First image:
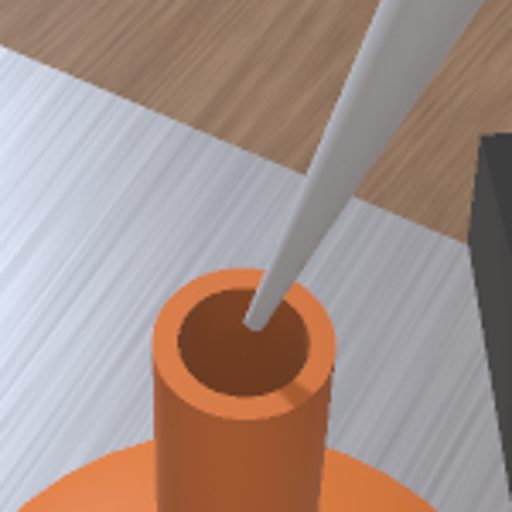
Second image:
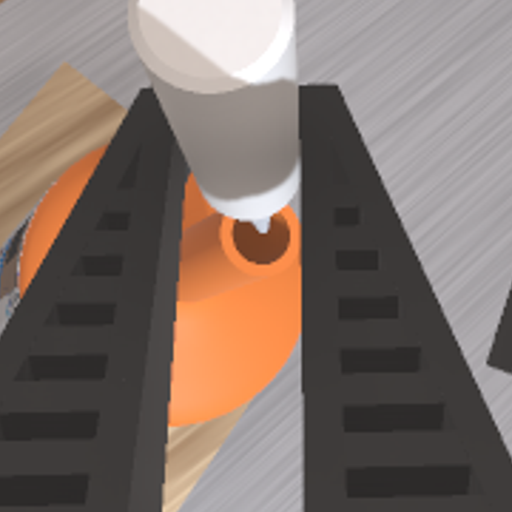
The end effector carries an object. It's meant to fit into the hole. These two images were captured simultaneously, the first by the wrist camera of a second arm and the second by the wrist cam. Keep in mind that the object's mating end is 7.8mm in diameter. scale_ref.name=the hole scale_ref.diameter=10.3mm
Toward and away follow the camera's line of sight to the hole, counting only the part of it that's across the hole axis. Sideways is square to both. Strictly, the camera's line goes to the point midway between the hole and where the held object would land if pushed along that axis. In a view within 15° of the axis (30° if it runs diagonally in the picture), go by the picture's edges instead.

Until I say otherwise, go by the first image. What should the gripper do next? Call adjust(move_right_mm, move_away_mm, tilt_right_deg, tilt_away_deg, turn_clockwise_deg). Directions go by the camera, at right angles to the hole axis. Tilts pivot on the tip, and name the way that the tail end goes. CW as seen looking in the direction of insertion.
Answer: adjust(-0.7, 0.2, -18, -8, 0)
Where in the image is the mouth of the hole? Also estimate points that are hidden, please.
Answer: (244, 341)
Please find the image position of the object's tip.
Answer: (253, 323)
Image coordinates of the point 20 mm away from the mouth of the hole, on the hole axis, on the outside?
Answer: (250, 177)
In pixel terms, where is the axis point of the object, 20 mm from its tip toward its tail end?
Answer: (353, 140)
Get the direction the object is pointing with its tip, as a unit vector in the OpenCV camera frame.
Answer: [-0.33, 0.65, 0.69]
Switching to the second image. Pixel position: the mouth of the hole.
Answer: (261, 234)
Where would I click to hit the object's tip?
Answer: (263, 229)
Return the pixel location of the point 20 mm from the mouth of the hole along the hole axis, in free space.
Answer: (300, 216)
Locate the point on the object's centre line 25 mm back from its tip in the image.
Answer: (256, 202)
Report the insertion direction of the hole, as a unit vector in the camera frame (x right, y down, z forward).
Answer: [-0.35, 0.19, 0.92]
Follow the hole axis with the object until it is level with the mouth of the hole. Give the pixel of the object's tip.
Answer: (258, 231)
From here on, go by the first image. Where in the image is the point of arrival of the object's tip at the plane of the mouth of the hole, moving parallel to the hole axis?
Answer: (252, 344)
